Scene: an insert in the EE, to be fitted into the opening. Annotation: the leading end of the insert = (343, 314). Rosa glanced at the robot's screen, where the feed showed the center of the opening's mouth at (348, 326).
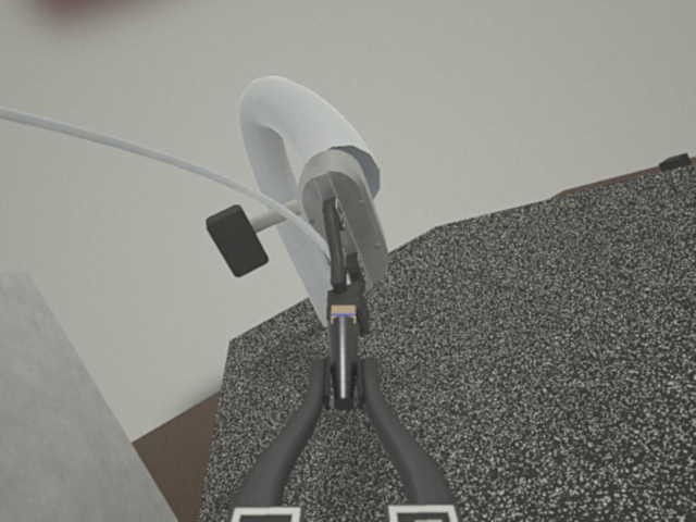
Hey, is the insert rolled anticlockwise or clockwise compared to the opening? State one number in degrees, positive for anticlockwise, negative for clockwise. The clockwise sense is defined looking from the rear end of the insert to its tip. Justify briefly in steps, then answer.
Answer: Across its tip, its midline runs from (332, 314) to (354, 314)
Matched to the opening, that would run from (333, 317) to (353, 311)
So it's rolled about 20° clockwise
Answer: -20
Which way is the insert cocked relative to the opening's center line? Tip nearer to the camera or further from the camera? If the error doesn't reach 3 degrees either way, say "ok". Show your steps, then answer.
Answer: If it were straight, the insert would be seen about 37° from end-on
It's seen about 37° from end-on
Its rear end leans 37 - 37 = 0°
Answer: ok
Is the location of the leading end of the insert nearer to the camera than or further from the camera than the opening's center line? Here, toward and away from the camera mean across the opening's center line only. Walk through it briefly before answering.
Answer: Tip at (343, 314), opening at (348, 326)
Gap along the axis ≈ 0.1 mm
Pushed straight in, it lands at (343, 314)
Its miss has a component of 12.2 px nearer to the camera
Scale that way ≈ 1.73 px/mm
Offset = 12.2 / 1.73 = 7.1 mm
Answer: nearer
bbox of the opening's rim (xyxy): [332, 313, 364, 339]
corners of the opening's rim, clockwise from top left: (332, 320), (356, 313), (364, 332), (341, 339)
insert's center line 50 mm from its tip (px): (343, 402)
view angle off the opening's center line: 39 degrees
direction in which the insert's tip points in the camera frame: [-0.01, -0.49, 0.87]
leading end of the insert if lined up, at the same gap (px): (348, 326)
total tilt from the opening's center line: 0 degrees
